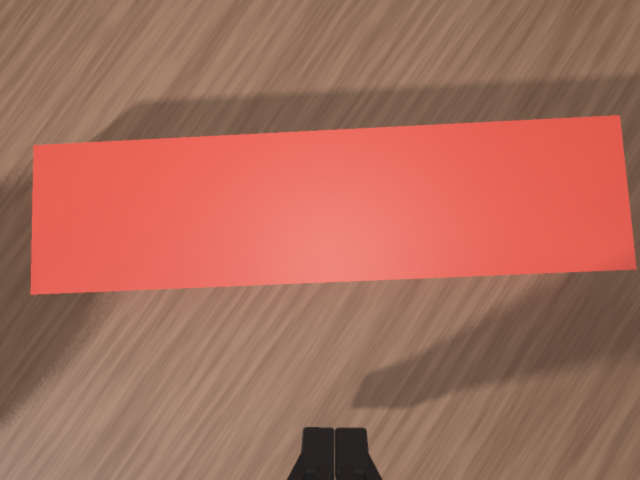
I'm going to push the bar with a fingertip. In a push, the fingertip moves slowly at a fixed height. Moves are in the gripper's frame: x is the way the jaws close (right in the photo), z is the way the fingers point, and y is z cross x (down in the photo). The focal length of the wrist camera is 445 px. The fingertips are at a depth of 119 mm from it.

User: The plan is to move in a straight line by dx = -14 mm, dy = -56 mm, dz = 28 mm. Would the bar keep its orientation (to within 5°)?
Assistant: No.

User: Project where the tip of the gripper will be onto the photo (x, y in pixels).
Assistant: [283, 202]

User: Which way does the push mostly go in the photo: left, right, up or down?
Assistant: up
